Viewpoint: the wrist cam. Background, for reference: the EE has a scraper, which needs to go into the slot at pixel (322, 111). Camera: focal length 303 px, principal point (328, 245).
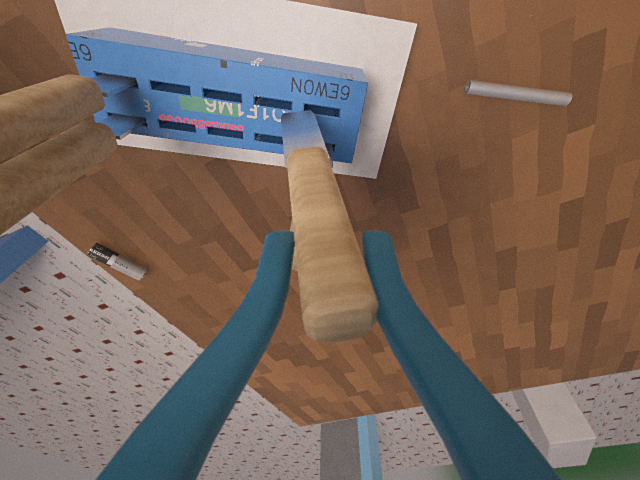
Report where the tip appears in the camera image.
(296, 112)
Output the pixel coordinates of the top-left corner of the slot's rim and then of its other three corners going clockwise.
(304, 104), (340, 109), (339, 117), (303, 112)
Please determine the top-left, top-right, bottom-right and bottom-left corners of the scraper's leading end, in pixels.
(282, 113), (310, 110), (310, 111), (283, 115)
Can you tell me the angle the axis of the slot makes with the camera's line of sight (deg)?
15.8°
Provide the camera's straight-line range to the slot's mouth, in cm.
18.4 cm
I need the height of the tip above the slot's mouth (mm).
2.7 mm
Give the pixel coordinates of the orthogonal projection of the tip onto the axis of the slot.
(322, 112)
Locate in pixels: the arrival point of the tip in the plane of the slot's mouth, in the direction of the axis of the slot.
(297, 111)
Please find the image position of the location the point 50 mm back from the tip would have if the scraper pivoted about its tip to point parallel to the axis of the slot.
(286, 148)
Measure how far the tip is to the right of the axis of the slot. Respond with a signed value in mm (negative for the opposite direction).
-13.5
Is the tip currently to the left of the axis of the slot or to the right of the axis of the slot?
left
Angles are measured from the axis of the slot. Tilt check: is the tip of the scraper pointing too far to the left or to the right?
left
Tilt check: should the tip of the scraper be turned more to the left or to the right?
right
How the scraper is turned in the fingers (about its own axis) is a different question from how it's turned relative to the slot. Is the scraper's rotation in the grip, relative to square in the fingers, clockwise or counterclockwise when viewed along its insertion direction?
Counterclockwise
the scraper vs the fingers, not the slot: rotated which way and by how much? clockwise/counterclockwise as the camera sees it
counterclockwise, 3.8°
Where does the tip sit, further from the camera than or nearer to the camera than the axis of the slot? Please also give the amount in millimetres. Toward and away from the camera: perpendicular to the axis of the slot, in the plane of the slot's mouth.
further, 3.0 mm
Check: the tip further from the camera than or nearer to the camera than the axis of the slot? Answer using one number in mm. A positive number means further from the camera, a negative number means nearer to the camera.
+3.0
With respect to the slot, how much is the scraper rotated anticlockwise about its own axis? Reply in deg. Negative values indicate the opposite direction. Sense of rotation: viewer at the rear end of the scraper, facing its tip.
+11.9
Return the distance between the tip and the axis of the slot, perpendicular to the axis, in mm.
13.8 mm
